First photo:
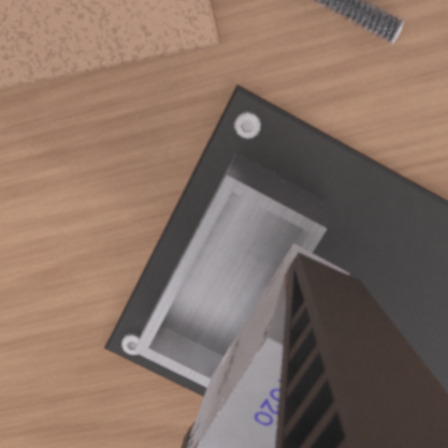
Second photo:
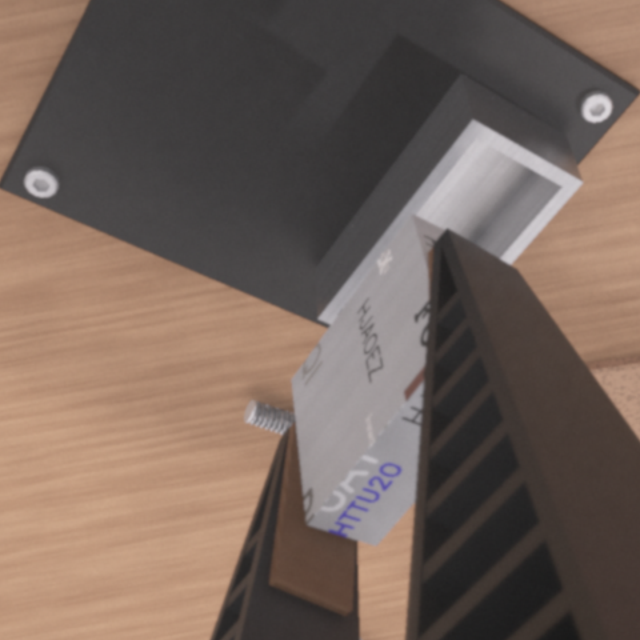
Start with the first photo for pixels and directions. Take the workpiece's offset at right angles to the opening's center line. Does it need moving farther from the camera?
Yes.

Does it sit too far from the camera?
No.

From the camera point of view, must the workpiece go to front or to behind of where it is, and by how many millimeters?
To behind, 3.2 mm

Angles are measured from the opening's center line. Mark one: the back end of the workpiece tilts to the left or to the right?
left

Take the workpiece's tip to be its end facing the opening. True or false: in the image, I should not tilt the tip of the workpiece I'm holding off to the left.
False

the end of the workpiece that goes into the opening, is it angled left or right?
right

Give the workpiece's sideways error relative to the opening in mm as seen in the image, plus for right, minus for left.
+11.2 mm

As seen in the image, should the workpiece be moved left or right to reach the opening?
Left

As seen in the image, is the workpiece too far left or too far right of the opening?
Too far right

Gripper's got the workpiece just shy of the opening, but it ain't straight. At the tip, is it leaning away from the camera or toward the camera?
Toward

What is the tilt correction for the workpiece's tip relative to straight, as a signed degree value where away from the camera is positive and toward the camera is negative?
+4°
